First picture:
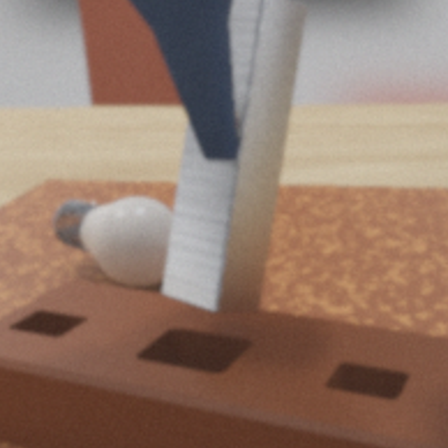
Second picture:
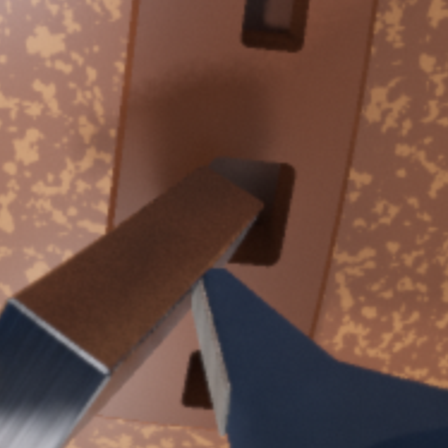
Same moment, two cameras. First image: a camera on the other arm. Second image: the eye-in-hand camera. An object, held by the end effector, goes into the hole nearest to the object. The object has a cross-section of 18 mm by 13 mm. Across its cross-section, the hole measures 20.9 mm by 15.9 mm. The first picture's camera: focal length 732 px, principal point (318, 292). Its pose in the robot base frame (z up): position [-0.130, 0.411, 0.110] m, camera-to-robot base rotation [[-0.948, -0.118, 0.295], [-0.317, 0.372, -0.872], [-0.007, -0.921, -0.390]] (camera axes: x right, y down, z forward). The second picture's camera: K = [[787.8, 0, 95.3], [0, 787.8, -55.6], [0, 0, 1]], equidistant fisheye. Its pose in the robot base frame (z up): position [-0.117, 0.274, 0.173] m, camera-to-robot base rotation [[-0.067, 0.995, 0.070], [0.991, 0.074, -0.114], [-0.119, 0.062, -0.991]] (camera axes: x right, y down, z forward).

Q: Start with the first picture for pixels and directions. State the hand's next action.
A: Swing the object's rear end 13° left and 14° closer to the camera, pivoting on its tip. Twist it 22° counterclockwise, as seen from its rear end. Move the object 3.9 mm left and 5.9 mm closer to the camera. Then slide it straight in.

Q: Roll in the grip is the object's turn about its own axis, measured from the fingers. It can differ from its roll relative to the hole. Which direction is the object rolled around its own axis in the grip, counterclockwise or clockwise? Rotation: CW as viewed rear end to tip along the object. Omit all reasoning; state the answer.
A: Clockwise
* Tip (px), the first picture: (210, 303)
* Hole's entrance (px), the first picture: (195, 349)
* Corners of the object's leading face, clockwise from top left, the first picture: (160, 294), (206, 295), (260, 312), (215, 312)
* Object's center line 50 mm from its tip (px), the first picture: (246, 66)
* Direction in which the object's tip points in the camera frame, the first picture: [-0.16, 0.98, 0.12]
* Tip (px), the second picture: (207, 224)
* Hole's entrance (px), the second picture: (245, 213)
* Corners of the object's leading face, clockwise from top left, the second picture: (202, 162), (265, 203), (212, 283), (152, 243)
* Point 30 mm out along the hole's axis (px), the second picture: (257, 291)
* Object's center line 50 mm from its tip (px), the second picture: (79, 342)
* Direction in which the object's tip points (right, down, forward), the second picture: [0.42, 0.04, 0.91]
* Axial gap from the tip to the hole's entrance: 7.6 mm
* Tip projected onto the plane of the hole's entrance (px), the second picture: (207, 207)
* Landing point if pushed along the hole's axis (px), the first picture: (212, 335)
